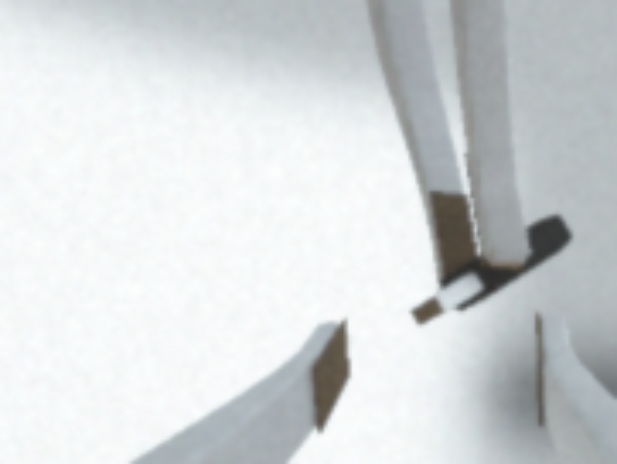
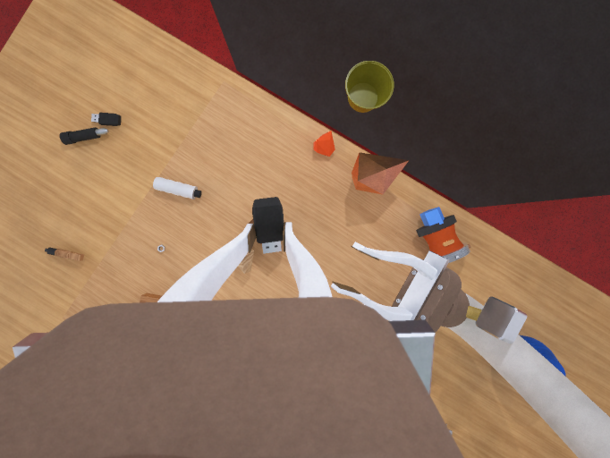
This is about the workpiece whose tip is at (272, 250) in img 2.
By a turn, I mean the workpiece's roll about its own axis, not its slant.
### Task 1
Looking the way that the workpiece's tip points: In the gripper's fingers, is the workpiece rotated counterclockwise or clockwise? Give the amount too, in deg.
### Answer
counterclockwise, 8°

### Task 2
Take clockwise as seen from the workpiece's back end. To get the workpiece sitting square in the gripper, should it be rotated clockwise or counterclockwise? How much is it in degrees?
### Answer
clockwise, 8°

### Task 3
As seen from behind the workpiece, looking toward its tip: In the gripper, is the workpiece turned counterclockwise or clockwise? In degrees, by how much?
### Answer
counterclockwise, 8°
